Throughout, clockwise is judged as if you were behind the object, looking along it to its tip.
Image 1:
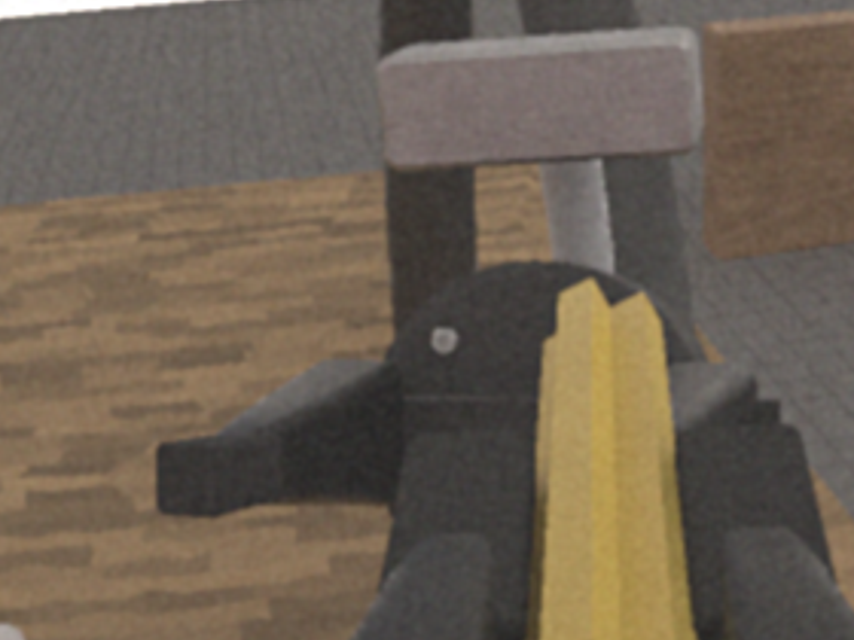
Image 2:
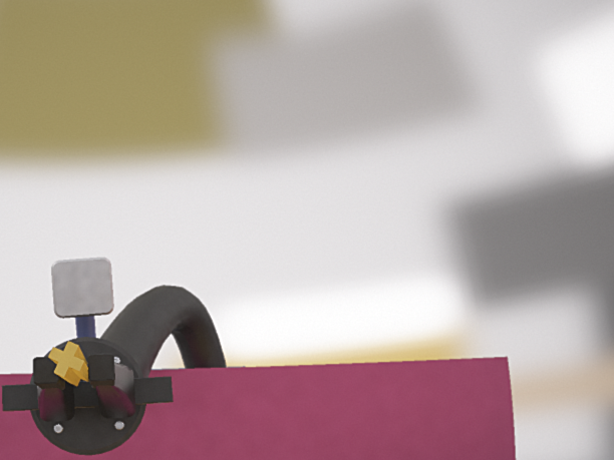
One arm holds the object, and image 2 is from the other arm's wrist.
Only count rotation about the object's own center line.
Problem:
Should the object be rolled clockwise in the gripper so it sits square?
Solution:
Yes
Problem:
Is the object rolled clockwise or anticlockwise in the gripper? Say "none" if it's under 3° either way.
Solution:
Anticlockwise
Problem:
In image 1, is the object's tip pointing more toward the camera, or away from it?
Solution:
Away
